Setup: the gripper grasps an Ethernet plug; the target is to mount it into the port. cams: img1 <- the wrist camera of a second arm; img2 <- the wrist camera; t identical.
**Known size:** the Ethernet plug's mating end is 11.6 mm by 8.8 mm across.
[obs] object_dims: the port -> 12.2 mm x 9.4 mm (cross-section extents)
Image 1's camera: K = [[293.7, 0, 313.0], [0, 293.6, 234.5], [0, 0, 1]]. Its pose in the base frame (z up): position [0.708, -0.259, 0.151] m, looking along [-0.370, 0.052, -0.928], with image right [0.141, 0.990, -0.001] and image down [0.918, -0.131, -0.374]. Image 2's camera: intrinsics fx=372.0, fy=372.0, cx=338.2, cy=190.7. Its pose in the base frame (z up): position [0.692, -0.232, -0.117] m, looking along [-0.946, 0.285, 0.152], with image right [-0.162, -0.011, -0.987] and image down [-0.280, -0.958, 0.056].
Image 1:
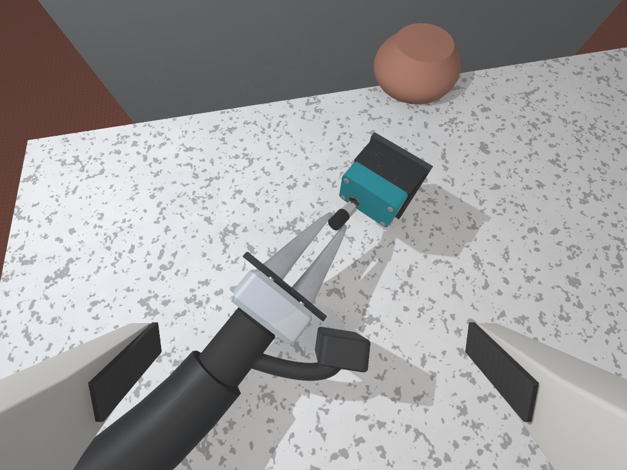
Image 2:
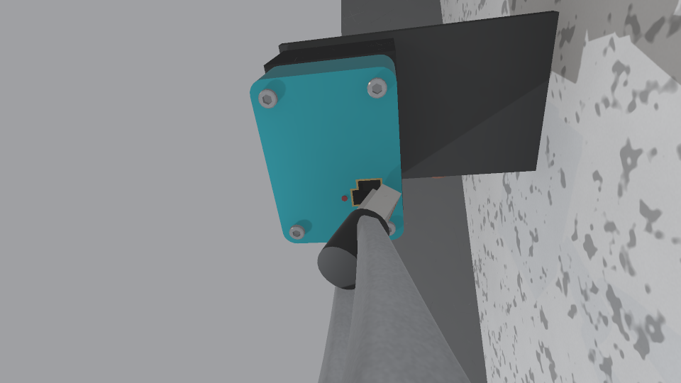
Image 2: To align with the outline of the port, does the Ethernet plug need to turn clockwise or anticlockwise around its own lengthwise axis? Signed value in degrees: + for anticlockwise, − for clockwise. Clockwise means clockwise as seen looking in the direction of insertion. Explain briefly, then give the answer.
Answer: Across its tip, its midline runs from (373, 195) to (398, 208)
Matched to the port, that would run from (373, 200) to (399, 203)
So it's rolled about 24° clockwise
Answer: 24
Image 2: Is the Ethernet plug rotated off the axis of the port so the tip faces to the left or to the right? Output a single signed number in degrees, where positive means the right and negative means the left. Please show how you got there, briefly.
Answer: Tip at (386, 201)
30 mm back along its center line: (345, 260)
If it were straight, that would be at (386, 264)
The difference has a component of 41.3 px to the left
At about 3.99 px/mm, that's 41.3 / 3.99 = 10.4 mm
Its tail end leans asin(10.4 / 30) = 20° that way, so its tip points to the right
Answer: 20
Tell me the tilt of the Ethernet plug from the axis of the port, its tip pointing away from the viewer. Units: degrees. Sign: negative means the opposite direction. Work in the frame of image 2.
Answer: -1
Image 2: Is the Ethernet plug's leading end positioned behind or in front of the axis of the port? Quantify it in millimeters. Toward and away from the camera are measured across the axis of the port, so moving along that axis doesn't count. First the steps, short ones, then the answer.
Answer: Image 2: tip at (386, 201), port at (370, 196)
Image 1: tip at (351, 206), port at (354, 201)
Let g be the gap along the axis, d the offset away from image 2's camera, and s the offset to the right in image 2
s ≈ 5.0 mm
In image 2 it looks 1.4 mm out along the axis: 0.51 g + 0.86 d - 0.03 s = 1.4
In image 1 it looks 5.7 mm out along the axis: 0.89 g + 0.05 d + 0.45 s = 5.7
Solving: g = 3.9 mm, d = -0.5 mm
Answer: 0.5 mm in front
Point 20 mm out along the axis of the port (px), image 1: (342, 215)
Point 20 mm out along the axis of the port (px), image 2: (368, 232)
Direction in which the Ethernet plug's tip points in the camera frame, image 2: [0.44, -0.48, 0.76]
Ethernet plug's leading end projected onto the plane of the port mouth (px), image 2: (386, 195)
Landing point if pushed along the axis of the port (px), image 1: (353, 204)
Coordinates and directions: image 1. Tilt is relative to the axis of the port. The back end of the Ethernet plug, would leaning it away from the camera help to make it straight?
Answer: Yes
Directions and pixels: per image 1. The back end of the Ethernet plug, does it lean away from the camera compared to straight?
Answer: No
